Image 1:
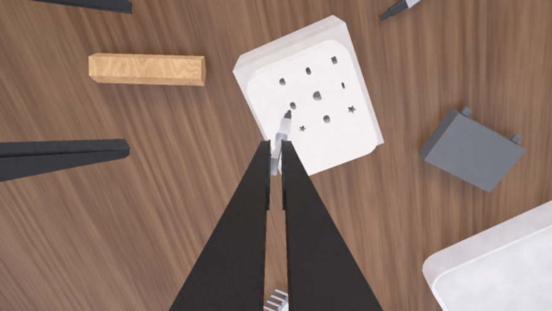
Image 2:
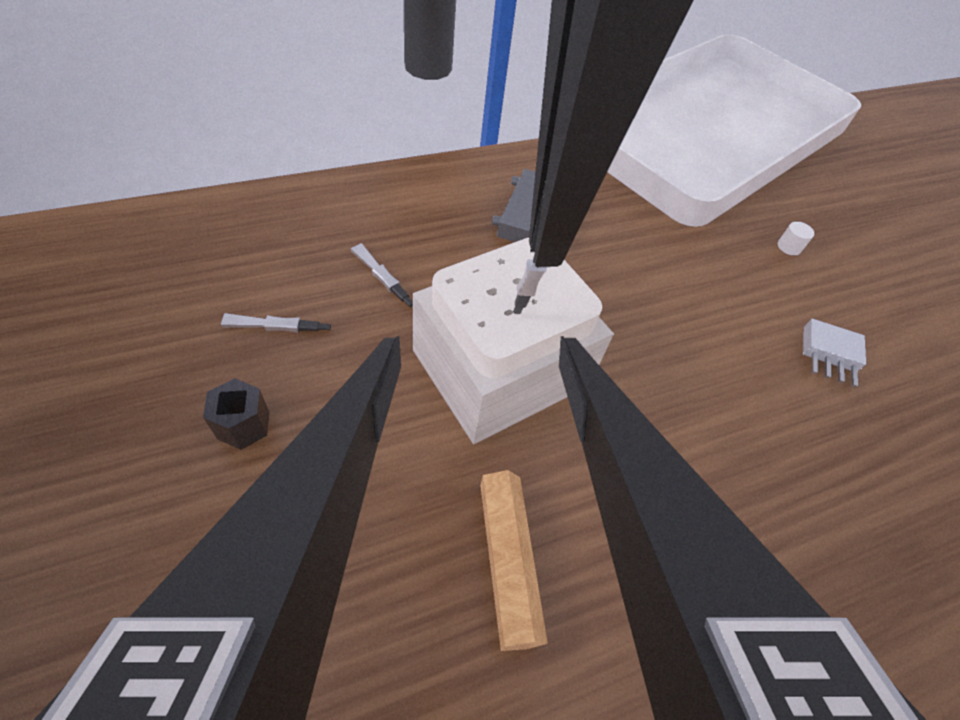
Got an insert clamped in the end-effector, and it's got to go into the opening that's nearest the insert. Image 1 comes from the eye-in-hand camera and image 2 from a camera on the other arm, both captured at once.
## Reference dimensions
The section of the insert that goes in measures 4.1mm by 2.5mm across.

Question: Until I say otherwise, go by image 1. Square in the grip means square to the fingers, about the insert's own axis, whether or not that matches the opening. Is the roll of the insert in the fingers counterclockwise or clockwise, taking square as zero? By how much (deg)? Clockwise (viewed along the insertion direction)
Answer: Can't tell exactly from this view: somewhere between 19° clockwise and 13° counterclockwise. A closer look or another angle would help.
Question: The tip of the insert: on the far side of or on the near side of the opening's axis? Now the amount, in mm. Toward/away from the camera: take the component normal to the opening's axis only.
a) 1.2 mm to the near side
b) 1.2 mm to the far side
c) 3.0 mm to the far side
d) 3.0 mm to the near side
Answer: c
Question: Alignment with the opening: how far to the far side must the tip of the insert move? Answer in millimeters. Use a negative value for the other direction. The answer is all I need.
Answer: -3.0
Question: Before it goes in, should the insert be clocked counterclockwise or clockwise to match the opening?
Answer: counterclockwise
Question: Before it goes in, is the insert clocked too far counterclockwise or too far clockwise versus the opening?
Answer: clockwise
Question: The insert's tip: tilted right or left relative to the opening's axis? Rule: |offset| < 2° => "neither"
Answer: Right
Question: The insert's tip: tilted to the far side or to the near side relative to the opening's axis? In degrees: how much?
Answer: Near side, 2°
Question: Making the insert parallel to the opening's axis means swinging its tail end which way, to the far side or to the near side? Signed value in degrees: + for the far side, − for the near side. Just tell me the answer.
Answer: -2
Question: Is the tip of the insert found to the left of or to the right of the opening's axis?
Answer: Left
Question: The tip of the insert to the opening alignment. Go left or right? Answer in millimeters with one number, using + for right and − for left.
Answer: 2.6
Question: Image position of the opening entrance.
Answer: (292, 105)
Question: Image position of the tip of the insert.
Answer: (289, 113)
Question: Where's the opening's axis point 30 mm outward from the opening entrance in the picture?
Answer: (295, 124)
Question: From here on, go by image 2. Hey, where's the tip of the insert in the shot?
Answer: (517, 312)
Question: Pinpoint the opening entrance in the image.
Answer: (508, 312)
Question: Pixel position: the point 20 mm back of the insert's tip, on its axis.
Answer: (527, 287)
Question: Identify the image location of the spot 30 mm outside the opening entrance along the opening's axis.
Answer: (518, 267)
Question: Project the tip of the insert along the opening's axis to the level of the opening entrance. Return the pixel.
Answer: (516, 315)
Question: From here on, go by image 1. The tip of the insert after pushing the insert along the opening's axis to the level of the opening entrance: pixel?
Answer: (289, 111)
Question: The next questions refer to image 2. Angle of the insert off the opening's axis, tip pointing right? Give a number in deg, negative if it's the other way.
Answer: -6
